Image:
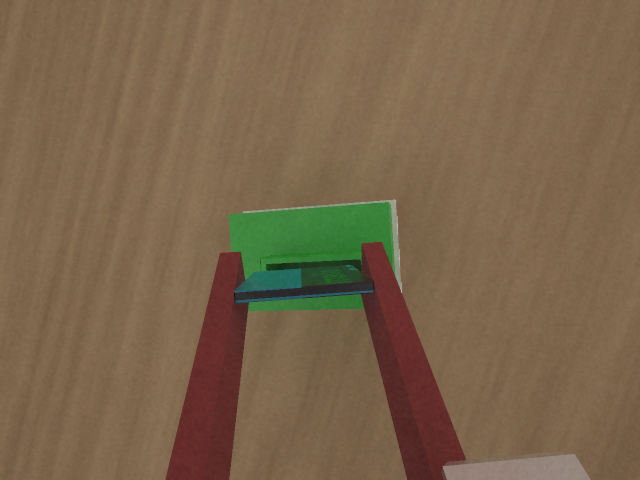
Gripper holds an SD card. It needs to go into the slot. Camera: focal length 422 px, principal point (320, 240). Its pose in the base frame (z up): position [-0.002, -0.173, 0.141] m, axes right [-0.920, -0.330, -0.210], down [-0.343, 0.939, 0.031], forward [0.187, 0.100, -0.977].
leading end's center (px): (303, 272)
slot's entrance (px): (312, 269)
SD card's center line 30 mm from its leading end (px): (304, 290)
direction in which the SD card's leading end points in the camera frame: [-0.05, -0.03, 1.00]
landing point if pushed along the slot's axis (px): (311, 269)
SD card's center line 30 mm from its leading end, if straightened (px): (261, 290)

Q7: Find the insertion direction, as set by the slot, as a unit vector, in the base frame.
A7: [0.00, 0.00, -1.00]

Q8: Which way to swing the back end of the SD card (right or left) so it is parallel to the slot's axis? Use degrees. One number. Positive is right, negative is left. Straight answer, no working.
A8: -15

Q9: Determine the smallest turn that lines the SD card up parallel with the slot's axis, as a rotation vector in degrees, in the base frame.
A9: [-5, 14, 0]

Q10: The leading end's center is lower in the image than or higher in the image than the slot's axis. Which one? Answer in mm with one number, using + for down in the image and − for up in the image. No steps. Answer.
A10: 0

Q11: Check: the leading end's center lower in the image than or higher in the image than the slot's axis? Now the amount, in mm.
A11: 0 mm

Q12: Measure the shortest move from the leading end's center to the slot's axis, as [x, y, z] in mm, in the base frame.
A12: [-0.3, -0.1, 0.0]
